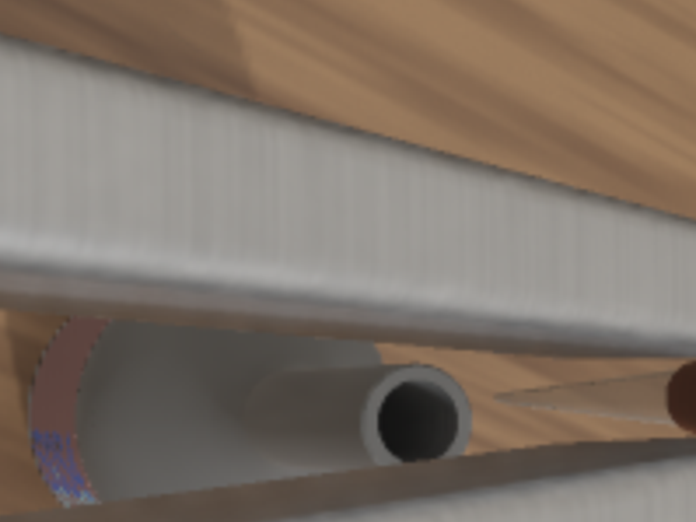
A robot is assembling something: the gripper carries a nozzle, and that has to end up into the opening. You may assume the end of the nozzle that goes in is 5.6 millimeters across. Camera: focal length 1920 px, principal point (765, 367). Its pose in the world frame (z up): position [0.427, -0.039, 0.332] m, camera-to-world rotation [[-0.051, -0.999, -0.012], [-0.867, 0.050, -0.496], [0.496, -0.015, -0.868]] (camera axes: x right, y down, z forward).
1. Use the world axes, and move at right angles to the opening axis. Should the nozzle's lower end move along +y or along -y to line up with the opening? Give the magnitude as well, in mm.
+y, 9.2 mm
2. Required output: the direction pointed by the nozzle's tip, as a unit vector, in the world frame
[0.00, -0.01, -1.00]
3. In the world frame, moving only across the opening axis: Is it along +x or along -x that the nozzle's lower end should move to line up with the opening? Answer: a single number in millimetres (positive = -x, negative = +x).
2.2
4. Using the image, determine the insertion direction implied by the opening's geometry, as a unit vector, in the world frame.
[0.00, 0.00, -1.00]
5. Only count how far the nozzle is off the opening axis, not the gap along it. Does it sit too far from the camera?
Yes.
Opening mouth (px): (418, 422)
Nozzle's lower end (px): (498, 397)
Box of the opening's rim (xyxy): [377, 379, 458, 464]
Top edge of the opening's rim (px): (419, 379)
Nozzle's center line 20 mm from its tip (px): (566, 397)
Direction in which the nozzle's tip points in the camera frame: [-0.48, 0.01, 0.87]
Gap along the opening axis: 1.3 mm
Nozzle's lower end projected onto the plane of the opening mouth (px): (493, 397)
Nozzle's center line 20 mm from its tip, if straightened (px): (568, 397)
